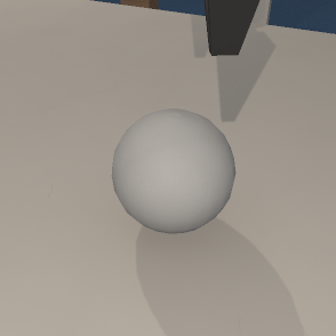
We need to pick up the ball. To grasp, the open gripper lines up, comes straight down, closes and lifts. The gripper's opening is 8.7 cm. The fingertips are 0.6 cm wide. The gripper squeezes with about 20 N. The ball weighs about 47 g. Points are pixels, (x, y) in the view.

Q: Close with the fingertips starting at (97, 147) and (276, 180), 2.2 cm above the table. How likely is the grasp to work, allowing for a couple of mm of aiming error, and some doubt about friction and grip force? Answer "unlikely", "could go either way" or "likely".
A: could go either way
